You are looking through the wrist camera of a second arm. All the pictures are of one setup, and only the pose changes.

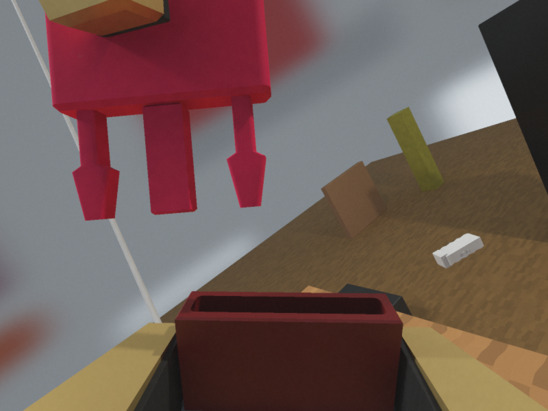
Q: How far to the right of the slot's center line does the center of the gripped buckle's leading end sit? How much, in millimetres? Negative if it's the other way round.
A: -20.7
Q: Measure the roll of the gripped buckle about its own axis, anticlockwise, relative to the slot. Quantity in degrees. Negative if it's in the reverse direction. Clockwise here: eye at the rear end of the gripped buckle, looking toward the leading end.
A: 1
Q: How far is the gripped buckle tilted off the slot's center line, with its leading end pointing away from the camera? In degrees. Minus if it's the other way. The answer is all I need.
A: -15
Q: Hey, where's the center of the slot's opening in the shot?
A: [287, 304]
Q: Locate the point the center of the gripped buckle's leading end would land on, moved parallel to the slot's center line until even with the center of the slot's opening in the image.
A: [183, 297]

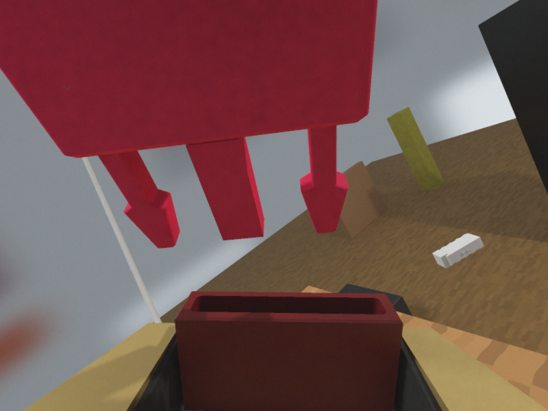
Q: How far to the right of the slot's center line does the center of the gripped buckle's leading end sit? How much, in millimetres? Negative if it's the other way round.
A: -7.8
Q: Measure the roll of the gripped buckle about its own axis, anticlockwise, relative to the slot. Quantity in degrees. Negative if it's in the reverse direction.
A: 0
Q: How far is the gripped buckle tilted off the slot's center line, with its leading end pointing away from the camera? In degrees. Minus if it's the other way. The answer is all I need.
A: 28
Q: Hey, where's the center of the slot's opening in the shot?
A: [287, 304]
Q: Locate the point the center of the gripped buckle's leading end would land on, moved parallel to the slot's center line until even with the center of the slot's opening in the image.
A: [247, 305]

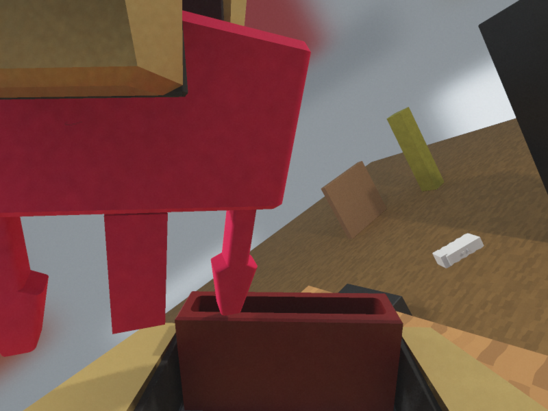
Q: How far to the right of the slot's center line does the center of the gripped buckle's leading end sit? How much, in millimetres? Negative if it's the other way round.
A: -25.7
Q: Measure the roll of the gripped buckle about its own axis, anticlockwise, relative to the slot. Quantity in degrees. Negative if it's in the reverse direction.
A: 27
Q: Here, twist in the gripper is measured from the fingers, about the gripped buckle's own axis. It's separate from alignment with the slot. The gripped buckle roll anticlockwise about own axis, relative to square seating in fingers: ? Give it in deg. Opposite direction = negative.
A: 27
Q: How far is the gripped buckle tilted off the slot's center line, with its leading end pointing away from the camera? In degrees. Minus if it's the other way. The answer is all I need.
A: 11
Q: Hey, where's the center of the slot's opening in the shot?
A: [287, 304]
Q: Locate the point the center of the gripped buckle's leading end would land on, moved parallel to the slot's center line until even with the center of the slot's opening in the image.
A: [142, 343]

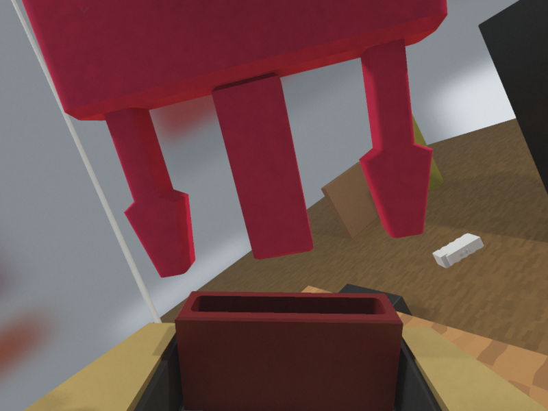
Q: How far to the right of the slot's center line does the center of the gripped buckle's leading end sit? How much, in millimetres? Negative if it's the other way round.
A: -0.3
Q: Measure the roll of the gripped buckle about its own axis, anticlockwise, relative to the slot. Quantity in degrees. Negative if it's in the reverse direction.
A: -2
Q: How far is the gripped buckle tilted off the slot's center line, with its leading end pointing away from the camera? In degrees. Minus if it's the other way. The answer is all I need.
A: 0
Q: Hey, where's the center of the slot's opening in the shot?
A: [287, 304]
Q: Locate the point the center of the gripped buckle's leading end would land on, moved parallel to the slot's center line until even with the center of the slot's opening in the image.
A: [285, 370]

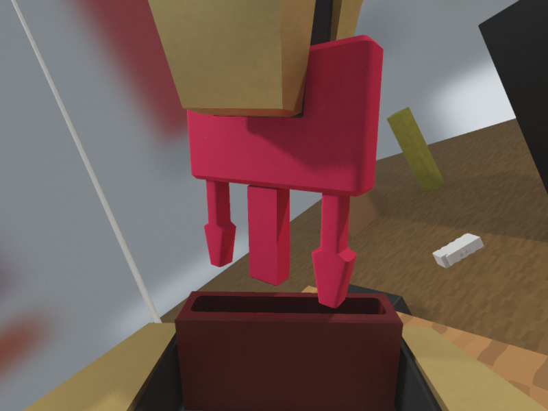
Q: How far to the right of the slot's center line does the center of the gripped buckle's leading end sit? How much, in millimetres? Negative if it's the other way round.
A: -3.6
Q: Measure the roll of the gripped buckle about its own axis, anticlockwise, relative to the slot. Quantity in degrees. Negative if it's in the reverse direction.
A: -34
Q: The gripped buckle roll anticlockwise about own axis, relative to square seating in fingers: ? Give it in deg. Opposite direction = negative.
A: -11
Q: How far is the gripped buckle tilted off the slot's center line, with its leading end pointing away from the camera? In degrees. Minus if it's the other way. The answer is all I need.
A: -2
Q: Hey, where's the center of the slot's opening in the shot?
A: [287, 304]
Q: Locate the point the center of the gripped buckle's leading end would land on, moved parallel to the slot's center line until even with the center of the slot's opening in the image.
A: [269, 289]

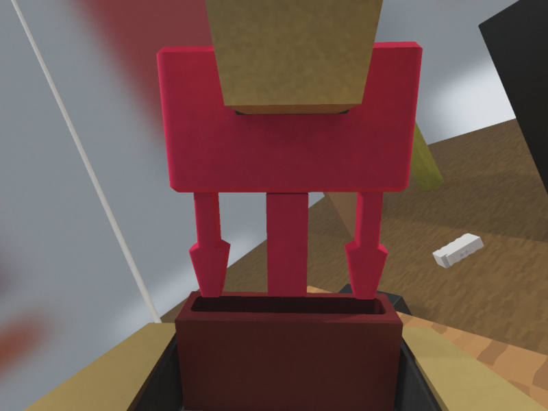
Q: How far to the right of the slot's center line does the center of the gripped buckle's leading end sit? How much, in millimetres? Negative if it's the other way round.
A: 0.0
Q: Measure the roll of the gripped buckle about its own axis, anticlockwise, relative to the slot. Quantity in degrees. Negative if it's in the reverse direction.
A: 0
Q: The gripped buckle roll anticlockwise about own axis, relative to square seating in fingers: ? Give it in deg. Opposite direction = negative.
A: 0
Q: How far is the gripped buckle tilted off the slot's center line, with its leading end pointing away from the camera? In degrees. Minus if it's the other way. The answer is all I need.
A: 0
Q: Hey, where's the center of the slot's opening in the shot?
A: [287, 304]
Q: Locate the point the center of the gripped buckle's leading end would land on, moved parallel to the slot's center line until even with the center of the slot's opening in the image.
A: [287, 304]

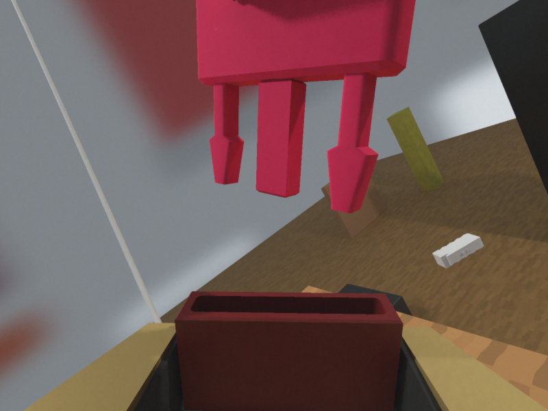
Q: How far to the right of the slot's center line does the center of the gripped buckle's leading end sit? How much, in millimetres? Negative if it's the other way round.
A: -1.8
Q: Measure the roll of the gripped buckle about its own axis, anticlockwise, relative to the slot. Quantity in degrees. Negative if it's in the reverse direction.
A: -37
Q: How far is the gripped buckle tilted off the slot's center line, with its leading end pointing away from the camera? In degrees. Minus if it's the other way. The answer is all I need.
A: 1
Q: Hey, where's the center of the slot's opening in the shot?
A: [287, 304]
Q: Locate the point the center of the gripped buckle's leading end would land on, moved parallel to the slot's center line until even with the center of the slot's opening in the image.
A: [278, 291]

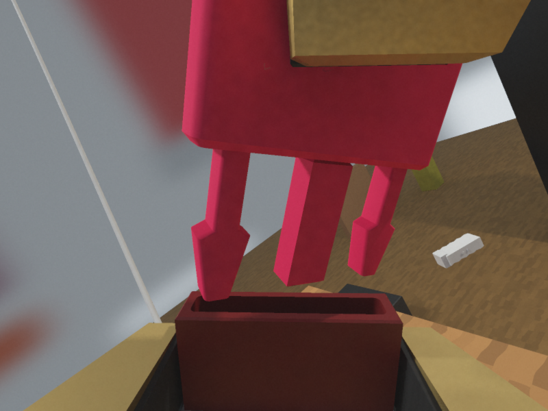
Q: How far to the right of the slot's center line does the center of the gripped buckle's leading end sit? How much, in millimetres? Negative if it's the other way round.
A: 1.9
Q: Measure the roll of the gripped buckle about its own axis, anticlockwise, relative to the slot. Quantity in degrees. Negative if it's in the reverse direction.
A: 31
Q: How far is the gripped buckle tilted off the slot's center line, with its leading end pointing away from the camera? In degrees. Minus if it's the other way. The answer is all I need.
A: 2
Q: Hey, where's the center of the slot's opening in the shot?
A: [287, 304]
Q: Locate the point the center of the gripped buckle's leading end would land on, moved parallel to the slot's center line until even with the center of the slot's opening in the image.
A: [297, 326]
